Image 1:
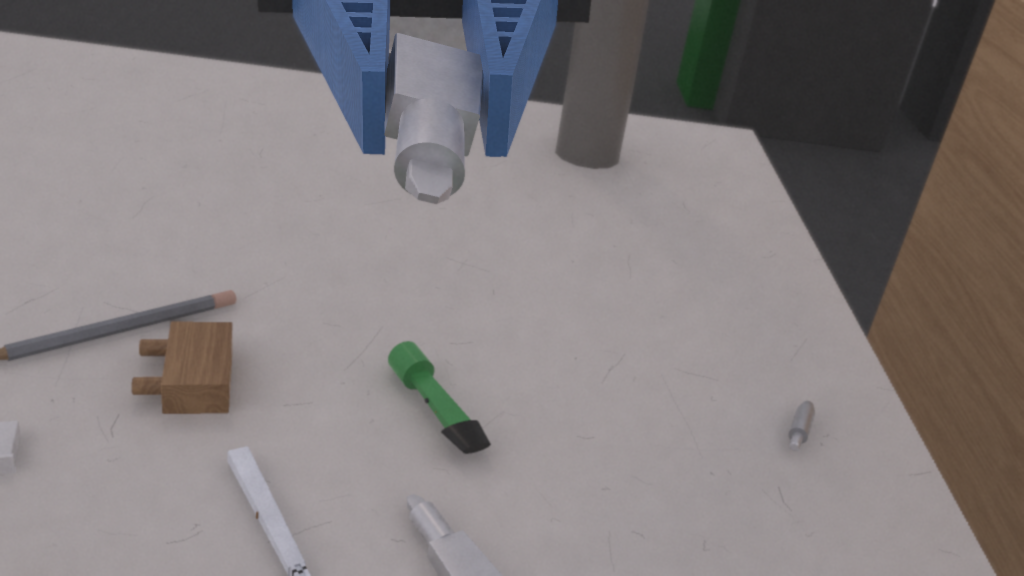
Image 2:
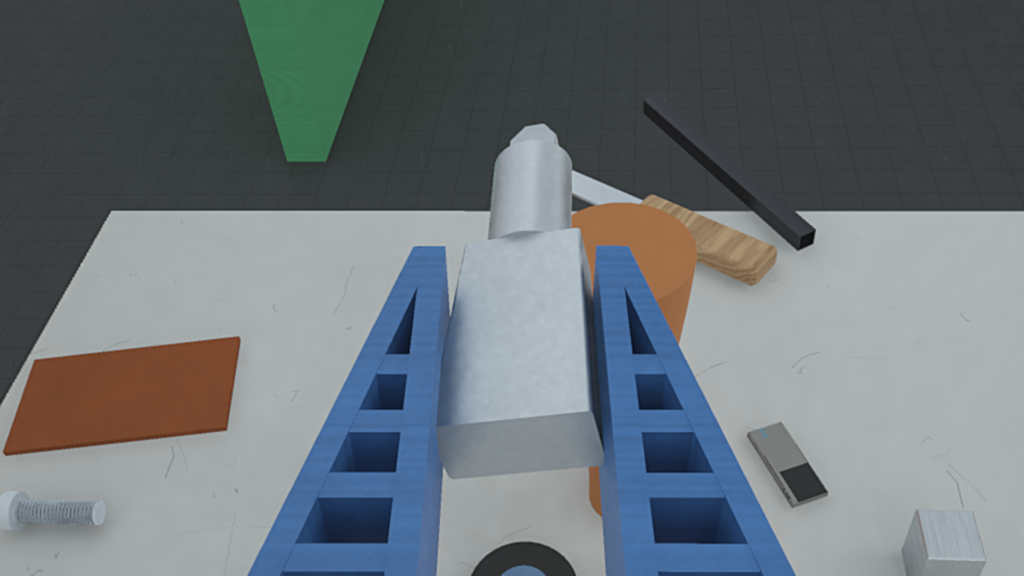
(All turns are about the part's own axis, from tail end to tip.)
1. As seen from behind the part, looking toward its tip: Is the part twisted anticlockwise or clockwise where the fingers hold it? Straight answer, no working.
Anticlockwise

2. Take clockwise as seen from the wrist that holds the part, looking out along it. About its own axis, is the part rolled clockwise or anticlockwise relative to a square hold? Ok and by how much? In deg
12.6° anticlockwise

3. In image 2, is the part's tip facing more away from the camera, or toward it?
Away

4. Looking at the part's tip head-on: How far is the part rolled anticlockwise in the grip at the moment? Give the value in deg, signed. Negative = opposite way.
-12.6

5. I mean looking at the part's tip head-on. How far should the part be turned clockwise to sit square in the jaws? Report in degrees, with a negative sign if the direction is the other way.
-12.6
